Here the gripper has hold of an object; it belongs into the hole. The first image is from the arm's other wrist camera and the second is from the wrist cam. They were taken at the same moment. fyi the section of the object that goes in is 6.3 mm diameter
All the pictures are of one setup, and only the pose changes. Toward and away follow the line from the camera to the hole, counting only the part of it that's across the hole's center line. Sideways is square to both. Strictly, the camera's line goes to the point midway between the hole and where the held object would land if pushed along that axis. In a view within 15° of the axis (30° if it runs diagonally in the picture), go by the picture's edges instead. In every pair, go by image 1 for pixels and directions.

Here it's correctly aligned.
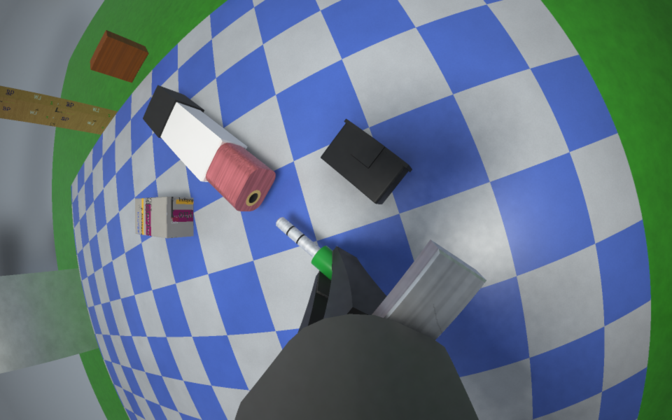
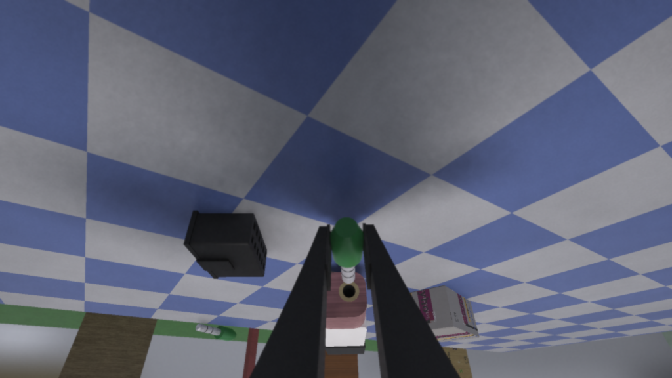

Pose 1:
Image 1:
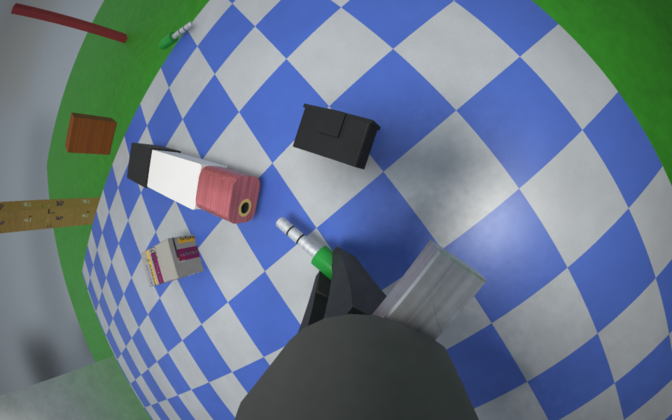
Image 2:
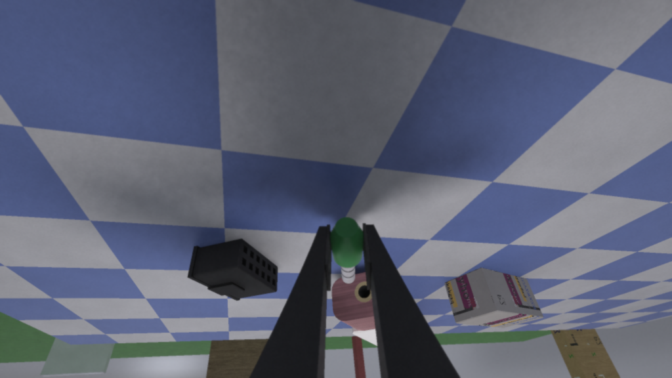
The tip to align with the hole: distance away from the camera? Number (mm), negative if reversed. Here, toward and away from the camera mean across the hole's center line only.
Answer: 0.0
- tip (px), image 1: (279, 220)
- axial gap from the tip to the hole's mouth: 26.1 mm

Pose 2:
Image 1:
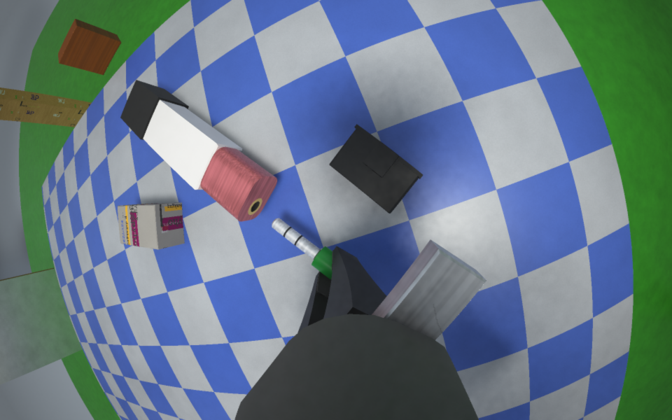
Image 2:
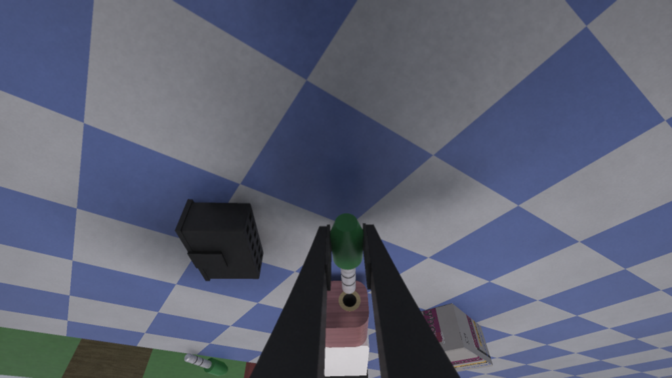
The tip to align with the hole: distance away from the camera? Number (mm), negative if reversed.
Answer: +0.2
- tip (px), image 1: (274, 221)
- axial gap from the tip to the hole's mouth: 14.5 mm

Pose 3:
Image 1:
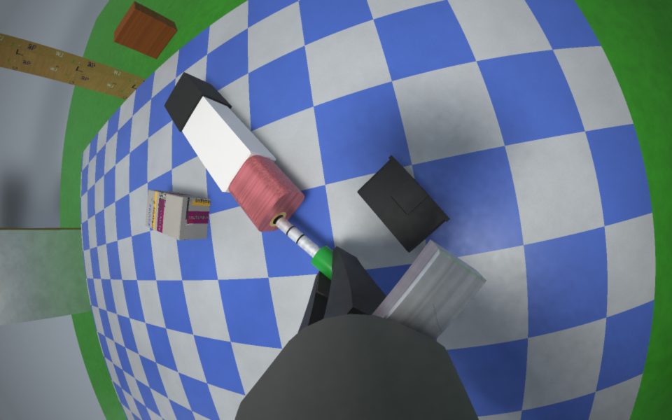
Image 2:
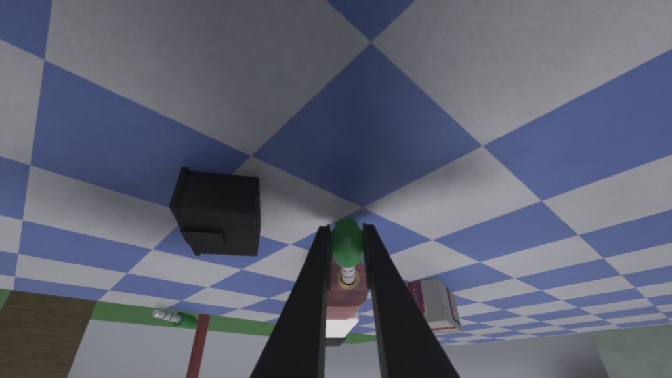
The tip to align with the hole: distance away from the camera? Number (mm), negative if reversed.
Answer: +0.1
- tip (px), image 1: (279, 220)
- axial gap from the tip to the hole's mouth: 1.1 mm

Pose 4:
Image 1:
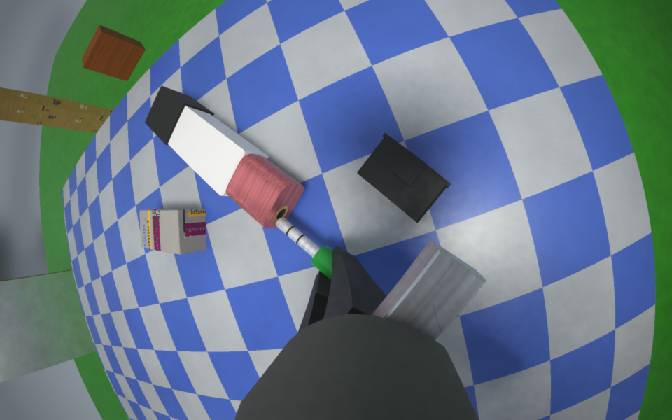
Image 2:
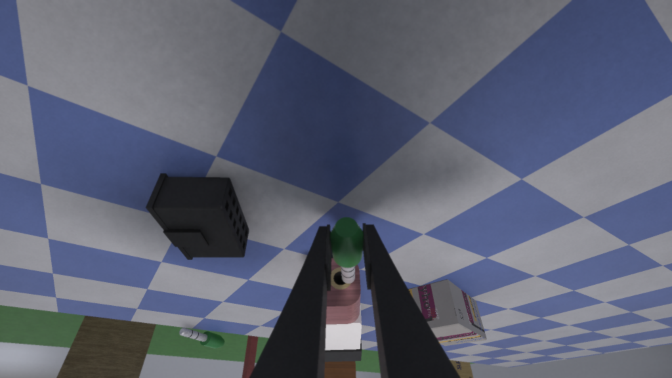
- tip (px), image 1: (279, 220)
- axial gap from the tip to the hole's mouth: 1.0 mm

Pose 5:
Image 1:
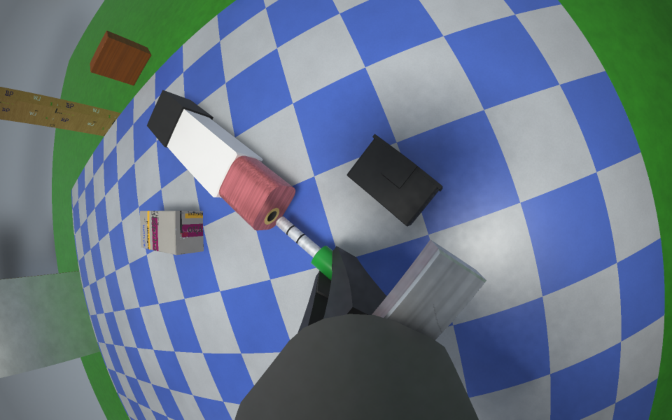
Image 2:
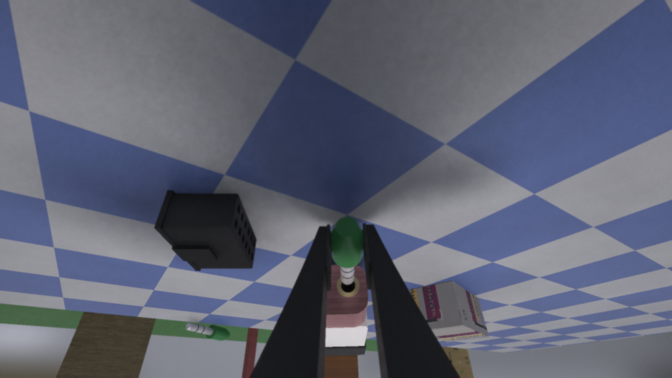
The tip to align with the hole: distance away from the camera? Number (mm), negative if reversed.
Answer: -1.9
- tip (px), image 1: (279, 220)
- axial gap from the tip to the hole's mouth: 3.9 mm
